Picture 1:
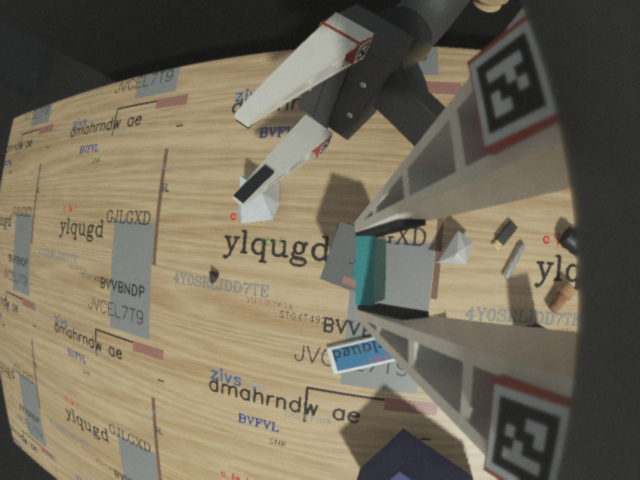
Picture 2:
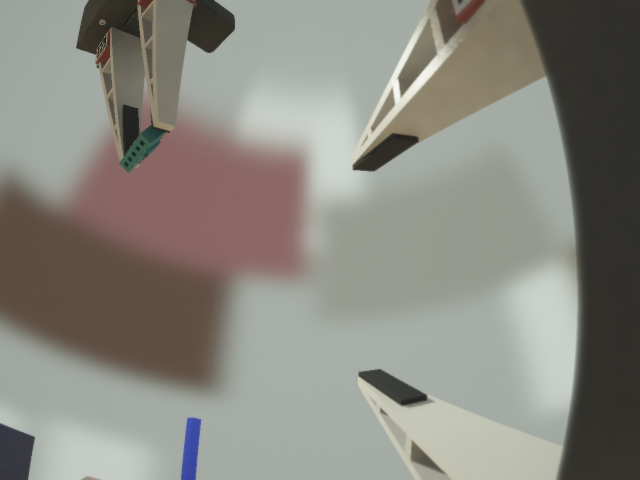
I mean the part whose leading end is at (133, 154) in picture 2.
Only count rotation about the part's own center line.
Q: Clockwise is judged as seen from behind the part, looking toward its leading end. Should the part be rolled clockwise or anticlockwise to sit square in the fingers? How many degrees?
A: anticlockwise, 3°
